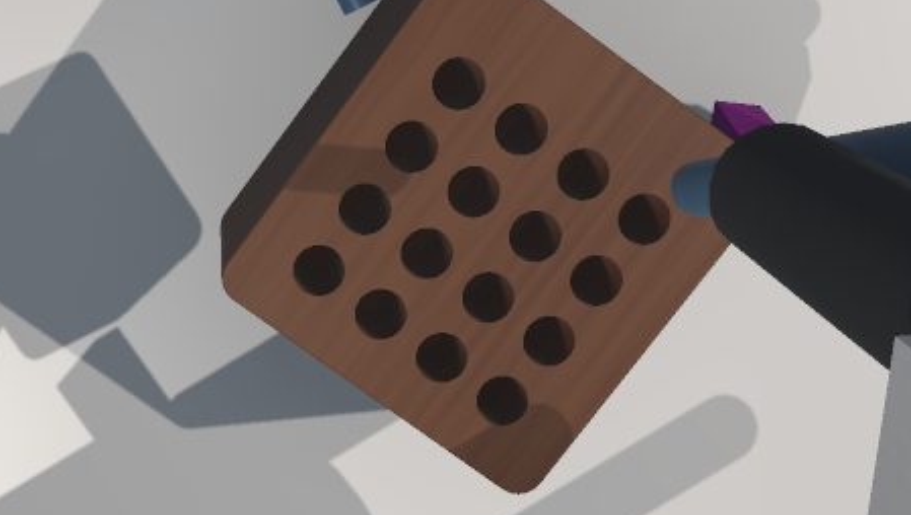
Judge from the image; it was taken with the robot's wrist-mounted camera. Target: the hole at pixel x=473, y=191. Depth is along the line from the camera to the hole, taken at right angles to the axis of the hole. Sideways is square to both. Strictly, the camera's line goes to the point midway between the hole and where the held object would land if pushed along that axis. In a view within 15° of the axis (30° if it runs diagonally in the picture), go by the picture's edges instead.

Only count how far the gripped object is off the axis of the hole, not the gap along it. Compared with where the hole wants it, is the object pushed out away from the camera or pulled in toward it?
Pushed out

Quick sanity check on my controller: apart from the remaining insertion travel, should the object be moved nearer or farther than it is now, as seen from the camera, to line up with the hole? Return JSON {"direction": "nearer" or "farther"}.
{"direction": "nearer"}

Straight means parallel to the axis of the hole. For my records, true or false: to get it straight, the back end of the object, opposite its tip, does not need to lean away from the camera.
False

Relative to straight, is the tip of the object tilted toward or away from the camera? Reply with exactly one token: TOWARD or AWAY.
AWAY

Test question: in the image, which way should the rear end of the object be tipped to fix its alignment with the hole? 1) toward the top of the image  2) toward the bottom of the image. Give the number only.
2

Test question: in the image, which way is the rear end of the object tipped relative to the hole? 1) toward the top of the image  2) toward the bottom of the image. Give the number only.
1

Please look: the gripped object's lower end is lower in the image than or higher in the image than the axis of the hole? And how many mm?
Higher, 17.9 mm

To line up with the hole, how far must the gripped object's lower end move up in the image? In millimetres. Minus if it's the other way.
-17.9
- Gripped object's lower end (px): (699, 188)
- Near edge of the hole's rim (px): (450, 179)
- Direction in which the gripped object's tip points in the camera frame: [0.10, 0.10, 0.99]
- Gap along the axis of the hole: 30.3 mm
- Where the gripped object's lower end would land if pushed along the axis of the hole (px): (624, 158)
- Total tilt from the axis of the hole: 13 degrees
